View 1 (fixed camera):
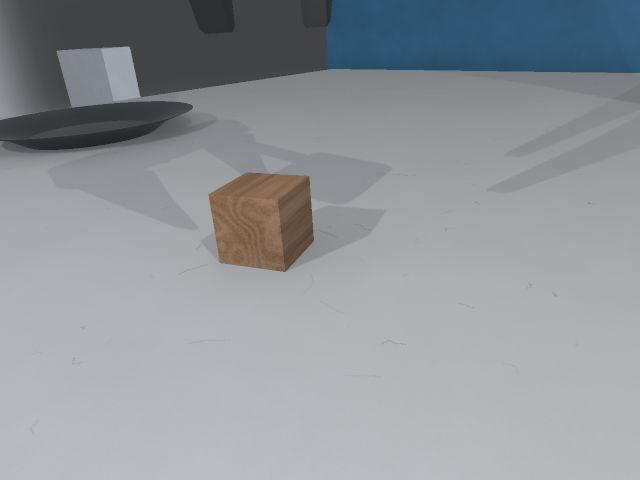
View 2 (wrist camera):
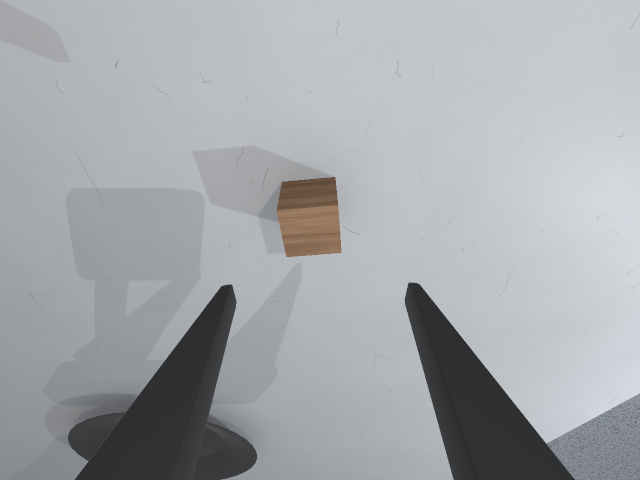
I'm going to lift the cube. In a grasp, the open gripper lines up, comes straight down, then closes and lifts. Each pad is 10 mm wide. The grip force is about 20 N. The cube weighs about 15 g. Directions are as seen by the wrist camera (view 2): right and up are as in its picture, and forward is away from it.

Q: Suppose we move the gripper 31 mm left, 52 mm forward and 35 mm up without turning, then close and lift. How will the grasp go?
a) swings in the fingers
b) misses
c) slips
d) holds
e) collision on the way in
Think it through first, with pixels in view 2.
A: Open fingertips: (200, 204) and (316, 202)
Their height above the table: 22 mm
Way in: a finger hits the cube at (315, 206).
Answer: e
